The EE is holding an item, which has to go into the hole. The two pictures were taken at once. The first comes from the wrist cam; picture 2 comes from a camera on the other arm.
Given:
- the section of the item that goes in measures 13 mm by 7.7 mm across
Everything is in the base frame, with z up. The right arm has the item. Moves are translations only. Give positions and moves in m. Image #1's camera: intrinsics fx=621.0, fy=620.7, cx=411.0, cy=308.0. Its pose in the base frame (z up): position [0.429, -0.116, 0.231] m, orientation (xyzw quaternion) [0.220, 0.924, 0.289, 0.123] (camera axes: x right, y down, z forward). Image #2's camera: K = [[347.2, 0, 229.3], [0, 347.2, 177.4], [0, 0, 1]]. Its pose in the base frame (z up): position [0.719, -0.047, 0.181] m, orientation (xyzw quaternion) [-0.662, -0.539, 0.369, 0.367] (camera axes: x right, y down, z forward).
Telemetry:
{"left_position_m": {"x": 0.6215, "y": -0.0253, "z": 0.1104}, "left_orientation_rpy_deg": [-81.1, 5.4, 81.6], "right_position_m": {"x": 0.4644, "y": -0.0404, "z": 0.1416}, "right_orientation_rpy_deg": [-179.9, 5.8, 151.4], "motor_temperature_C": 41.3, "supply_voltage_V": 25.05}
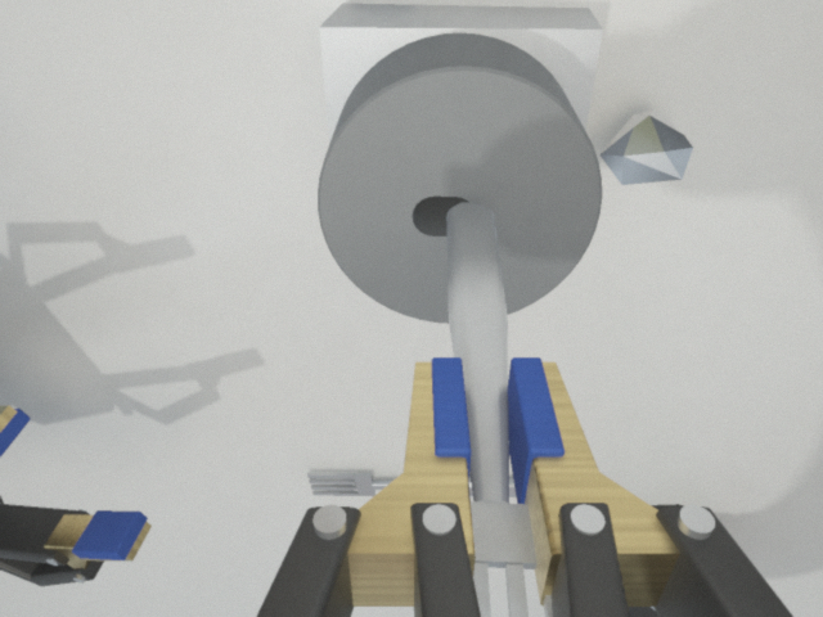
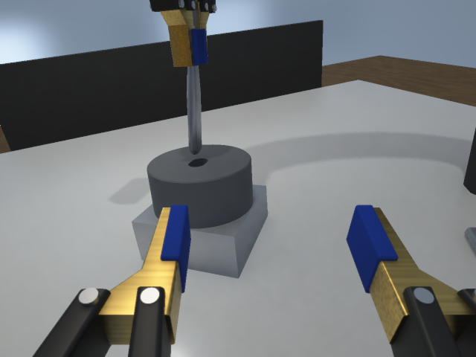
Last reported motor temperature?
41.3 C
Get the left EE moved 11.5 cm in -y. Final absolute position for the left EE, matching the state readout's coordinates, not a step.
{"x": 0.6215, "y": -0.1403, "z": 0.1104}
